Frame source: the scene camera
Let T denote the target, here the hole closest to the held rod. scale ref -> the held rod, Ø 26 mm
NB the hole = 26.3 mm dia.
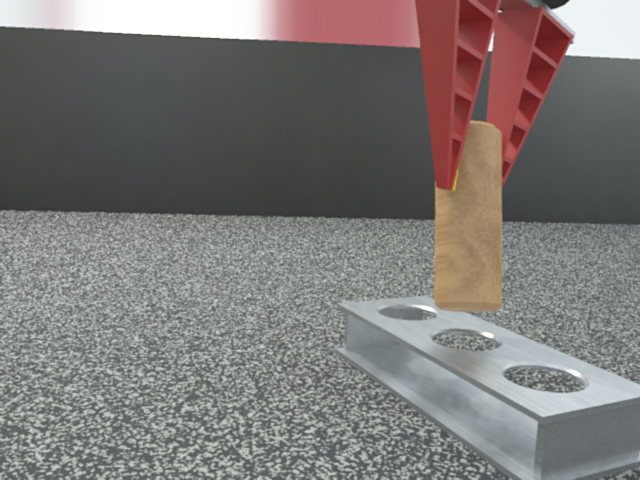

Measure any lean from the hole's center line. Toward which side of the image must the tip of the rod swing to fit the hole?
Left
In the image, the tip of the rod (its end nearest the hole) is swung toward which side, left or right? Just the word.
right
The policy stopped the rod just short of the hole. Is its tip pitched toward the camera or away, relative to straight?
Its tip is pitched toward the camera.
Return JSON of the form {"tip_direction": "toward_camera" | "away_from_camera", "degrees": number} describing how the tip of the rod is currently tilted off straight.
{"tip_direction": "toward_camera", "degrees": 19}
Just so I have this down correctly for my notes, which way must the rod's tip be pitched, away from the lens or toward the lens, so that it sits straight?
Away
